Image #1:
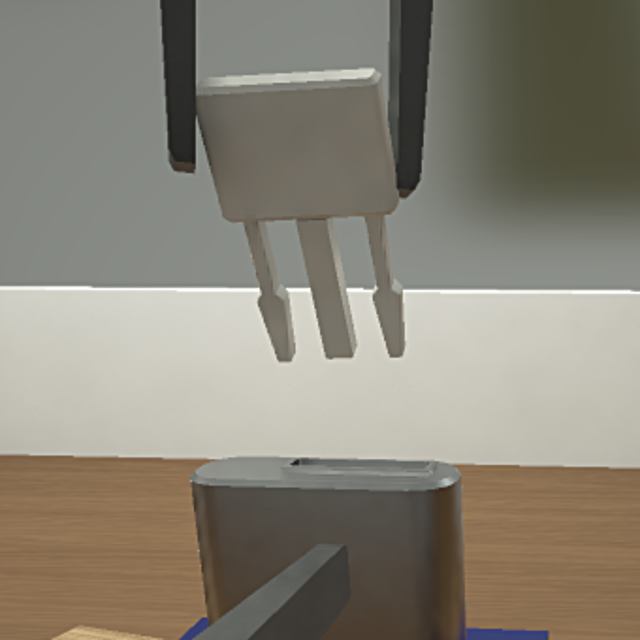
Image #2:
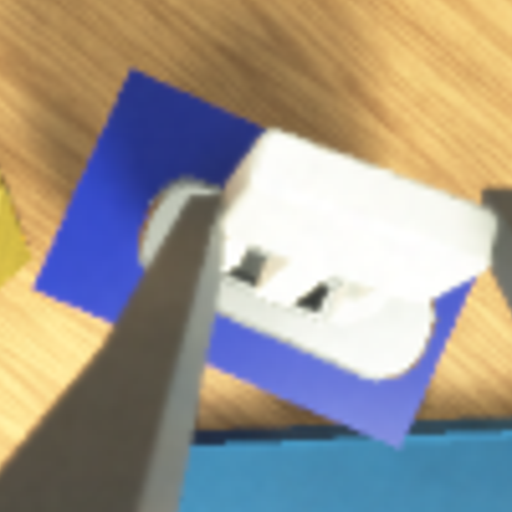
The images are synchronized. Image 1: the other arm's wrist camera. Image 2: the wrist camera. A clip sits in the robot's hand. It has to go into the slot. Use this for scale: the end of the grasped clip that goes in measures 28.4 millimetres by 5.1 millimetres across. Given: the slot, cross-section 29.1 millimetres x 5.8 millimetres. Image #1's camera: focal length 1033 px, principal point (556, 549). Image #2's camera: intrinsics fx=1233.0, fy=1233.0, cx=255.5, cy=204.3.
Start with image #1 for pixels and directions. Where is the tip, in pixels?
(342, 353)

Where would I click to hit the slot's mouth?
(360, 463)

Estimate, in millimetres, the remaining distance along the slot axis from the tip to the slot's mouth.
23.1 mm

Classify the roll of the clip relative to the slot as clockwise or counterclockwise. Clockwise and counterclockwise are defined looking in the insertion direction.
counterclockwise

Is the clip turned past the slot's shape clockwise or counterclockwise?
counterclockwise

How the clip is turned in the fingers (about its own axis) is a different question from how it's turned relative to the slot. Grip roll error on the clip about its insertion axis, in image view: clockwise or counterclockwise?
clockwise

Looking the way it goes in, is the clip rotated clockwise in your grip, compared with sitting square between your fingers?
Yes

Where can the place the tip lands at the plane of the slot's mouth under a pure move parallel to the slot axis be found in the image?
(349, 463)

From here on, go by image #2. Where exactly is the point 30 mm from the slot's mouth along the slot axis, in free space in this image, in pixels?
(266, 285)

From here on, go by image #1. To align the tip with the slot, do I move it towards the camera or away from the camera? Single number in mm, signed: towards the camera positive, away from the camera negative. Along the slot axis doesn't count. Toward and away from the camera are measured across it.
+0.5

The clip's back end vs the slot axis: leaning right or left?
left

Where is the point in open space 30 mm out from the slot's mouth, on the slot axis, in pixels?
(350, 319)

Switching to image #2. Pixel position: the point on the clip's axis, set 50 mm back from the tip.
(373, 204)

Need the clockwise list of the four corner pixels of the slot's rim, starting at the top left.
(185, 221), (331, 286), (318, 315), (171, 250)

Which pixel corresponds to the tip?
(275, 285)

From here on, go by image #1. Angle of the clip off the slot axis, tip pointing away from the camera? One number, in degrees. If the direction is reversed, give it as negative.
+19

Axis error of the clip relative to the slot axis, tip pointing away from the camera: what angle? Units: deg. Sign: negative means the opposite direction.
+19

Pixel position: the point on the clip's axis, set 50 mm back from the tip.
(288, 96)

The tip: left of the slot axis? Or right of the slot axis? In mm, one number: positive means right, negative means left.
-2.1

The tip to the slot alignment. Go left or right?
right

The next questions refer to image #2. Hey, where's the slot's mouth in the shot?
(252, 268)

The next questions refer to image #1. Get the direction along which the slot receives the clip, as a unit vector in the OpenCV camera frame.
[0.00, 0.94, 0.33]

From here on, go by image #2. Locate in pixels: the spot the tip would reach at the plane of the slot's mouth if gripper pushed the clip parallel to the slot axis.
(263, 272)

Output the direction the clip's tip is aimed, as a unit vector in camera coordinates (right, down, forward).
[-0.23, 0.26, 0.94]

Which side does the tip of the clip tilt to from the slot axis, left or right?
left

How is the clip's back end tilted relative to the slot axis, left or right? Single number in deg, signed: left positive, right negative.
-9
